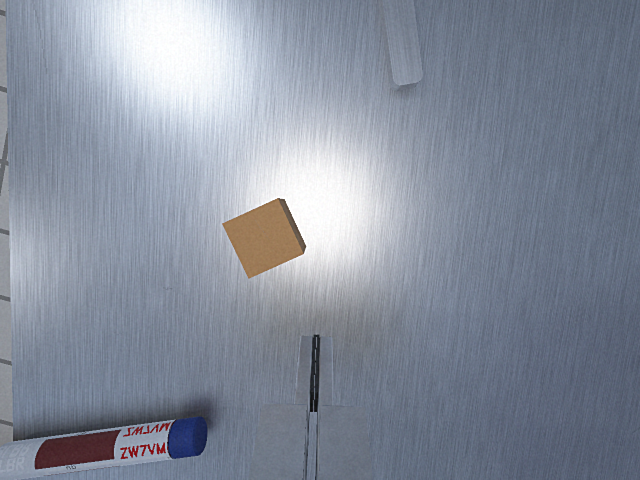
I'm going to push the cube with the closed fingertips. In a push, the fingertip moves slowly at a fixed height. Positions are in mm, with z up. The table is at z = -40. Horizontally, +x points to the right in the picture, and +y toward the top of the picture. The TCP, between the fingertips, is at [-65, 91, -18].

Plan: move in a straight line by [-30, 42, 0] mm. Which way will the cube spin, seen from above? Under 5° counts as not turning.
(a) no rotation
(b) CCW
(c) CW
c

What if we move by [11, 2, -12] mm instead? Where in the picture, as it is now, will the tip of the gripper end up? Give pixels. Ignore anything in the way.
[338, 330]

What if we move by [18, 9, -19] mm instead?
[350, 313]
